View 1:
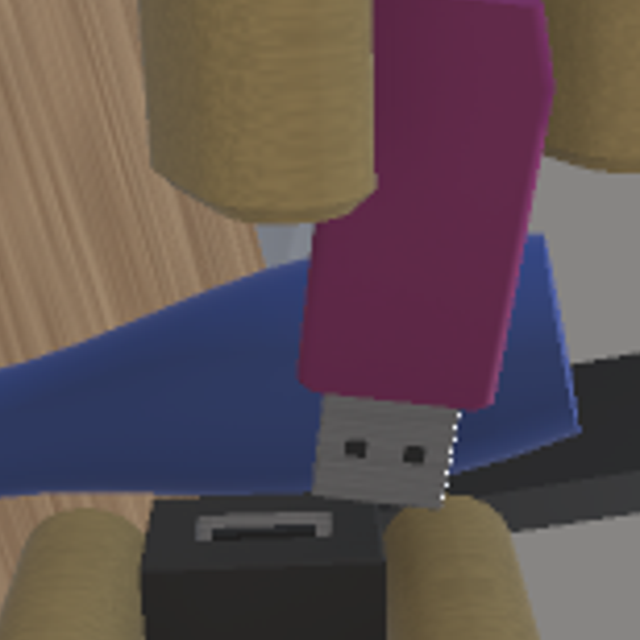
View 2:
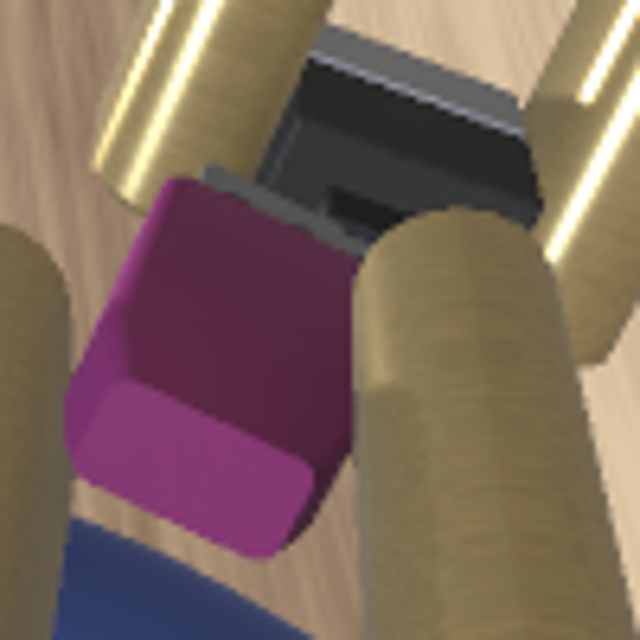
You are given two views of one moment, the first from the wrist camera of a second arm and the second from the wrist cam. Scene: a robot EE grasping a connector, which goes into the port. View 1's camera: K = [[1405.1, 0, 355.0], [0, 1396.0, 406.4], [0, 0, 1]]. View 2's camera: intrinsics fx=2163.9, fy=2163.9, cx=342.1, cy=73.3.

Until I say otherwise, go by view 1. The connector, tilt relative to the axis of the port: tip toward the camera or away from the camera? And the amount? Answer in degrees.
Away, 6.2 degrees
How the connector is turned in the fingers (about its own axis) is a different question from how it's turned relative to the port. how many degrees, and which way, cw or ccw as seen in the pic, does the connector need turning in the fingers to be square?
26.7° ccw
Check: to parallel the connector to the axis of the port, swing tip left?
No
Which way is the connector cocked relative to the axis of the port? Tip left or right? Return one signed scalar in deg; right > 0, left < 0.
-8.0
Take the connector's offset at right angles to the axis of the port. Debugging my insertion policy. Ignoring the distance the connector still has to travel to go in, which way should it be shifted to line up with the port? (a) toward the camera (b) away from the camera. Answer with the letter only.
a
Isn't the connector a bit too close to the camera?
No
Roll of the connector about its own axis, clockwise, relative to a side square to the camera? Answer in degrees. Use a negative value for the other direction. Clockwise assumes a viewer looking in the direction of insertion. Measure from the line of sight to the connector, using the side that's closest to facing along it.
-4.7
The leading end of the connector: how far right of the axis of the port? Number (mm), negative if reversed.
11
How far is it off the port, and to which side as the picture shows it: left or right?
11 mm to the right
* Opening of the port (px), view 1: (263, 526)
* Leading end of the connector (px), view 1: (376, 491)
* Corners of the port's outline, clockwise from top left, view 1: (197, 516), (330, 510), (332, 536), (193, 541)
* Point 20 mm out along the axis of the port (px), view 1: (252, 323)
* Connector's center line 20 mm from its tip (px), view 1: (406, 297)
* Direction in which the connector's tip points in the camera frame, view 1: [-0.12, 0.87, 0.48]
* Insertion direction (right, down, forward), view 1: [0.02, 0.92, 0.39]
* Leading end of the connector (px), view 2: (263, 216)
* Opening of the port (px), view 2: (387, 236)
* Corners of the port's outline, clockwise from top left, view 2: (329, 184), (470, 236), (445, 286), (304, 235)
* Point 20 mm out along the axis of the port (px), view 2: (401, 365)
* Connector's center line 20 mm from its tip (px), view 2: (238, 308)
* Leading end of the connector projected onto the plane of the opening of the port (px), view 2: (263, 200)
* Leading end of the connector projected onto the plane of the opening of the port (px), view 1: (377, 517)
